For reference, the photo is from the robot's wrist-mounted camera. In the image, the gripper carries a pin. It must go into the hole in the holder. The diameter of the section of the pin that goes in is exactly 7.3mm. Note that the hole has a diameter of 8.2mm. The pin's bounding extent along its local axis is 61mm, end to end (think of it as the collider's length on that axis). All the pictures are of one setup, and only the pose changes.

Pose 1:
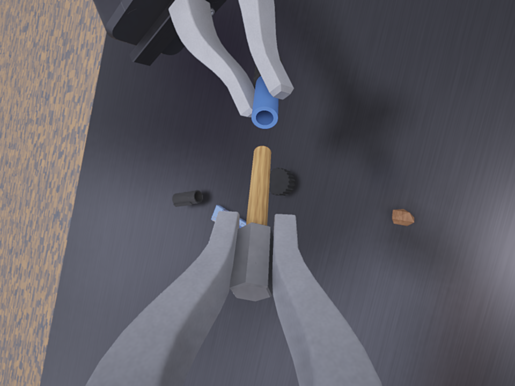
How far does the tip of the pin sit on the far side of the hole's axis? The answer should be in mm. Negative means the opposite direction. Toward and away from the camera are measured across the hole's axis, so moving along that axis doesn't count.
4
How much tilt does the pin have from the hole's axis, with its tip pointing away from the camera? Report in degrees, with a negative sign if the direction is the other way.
0
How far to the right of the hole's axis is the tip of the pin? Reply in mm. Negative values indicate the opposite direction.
0
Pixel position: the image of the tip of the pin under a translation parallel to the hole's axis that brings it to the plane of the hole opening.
(264, 124)
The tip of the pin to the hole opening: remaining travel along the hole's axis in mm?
20 mm

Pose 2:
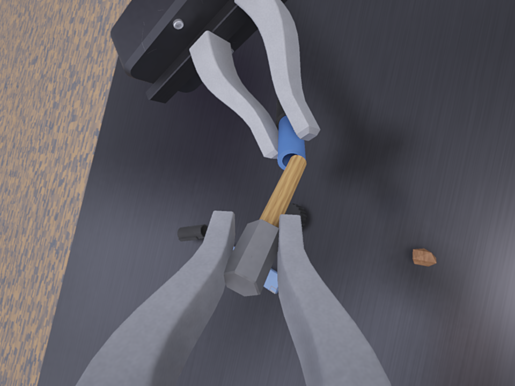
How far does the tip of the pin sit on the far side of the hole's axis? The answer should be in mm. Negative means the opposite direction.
0
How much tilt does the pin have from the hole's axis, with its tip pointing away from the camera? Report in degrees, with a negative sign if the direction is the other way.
2
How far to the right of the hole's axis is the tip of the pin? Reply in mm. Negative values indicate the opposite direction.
3
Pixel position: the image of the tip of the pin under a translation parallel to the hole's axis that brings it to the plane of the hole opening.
(298, 159)
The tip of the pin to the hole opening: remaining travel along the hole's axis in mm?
2 mm

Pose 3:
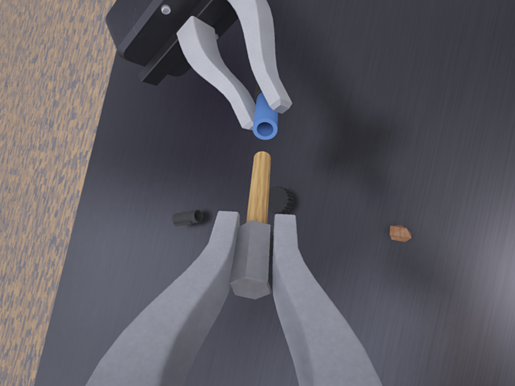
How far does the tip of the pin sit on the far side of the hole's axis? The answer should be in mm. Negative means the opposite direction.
0
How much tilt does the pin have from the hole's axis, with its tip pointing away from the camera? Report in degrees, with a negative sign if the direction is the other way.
0
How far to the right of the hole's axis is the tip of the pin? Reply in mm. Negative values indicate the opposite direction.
0
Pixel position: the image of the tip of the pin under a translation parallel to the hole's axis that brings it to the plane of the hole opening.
(265, 129)
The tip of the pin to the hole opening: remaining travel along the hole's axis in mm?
23 mm

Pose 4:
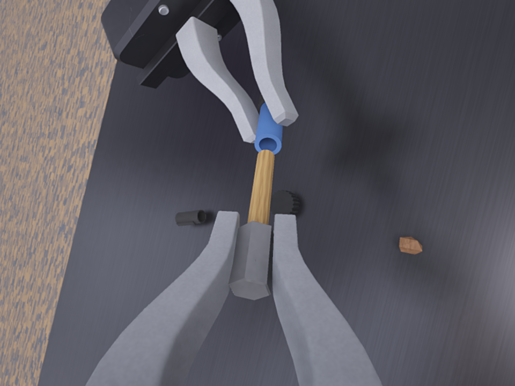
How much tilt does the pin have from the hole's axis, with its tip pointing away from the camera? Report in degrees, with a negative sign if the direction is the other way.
0
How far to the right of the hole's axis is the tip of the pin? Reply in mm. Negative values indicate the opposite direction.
0
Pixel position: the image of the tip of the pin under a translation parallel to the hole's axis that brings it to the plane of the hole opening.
(267, 145)
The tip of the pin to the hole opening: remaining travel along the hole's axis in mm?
8 mm
